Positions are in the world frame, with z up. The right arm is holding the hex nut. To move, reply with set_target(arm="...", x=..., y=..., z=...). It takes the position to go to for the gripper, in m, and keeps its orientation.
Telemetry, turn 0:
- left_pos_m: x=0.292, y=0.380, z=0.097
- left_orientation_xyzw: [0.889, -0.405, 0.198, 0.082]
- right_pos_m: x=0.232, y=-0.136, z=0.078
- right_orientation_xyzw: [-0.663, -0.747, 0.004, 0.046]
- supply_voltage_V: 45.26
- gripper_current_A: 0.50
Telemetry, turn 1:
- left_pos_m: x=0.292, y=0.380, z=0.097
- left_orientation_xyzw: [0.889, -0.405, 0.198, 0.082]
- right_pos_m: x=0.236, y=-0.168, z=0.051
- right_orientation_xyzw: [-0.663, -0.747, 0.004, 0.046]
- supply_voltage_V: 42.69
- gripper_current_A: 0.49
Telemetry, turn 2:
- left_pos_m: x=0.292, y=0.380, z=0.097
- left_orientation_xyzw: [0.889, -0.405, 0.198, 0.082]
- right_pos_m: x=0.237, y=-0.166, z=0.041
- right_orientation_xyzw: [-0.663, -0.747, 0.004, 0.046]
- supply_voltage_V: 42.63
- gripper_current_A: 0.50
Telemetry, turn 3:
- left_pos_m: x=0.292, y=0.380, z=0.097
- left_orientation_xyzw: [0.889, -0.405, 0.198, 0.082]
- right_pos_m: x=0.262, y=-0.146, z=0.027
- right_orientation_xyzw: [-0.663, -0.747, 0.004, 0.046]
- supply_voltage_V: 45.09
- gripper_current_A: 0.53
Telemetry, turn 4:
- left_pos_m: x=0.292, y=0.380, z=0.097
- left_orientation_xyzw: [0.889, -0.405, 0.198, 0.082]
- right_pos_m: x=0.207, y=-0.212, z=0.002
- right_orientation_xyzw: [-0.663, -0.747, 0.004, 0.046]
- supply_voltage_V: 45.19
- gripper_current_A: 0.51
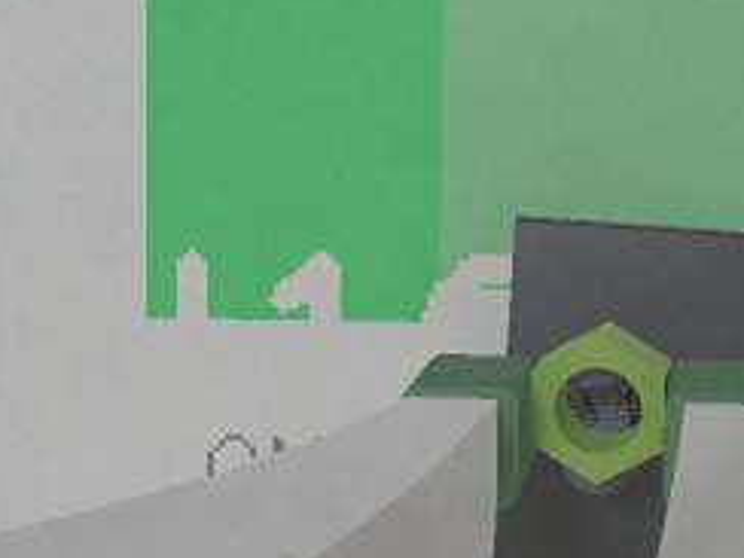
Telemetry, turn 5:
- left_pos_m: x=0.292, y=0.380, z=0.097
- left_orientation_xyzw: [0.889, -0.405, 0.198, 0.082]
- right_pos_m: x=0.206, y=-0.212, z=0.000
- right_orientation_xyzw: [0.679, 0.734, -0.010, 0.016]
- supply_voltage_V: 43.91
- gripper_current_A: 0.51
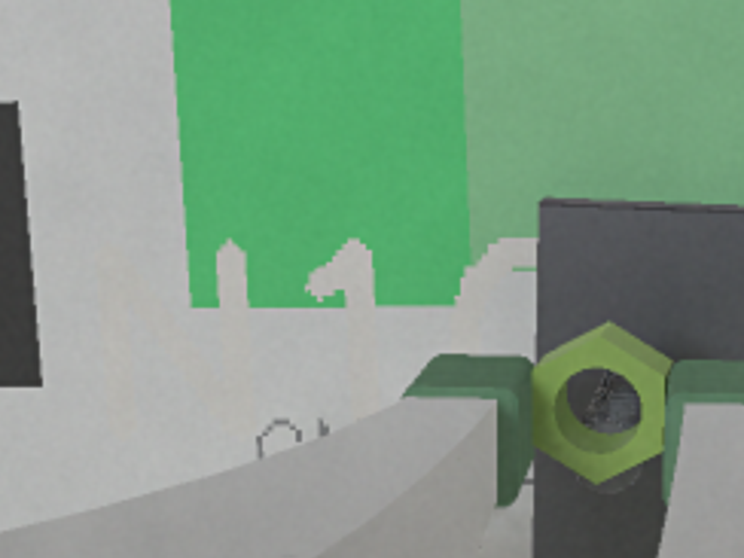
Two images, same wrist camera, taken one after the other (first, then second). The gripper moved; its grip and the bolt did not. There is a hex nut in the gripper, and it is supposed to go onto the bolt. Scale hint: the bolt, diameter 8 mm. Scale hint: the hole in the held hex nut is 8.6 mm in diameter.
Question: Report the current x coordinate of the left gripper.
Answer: 0.292 m
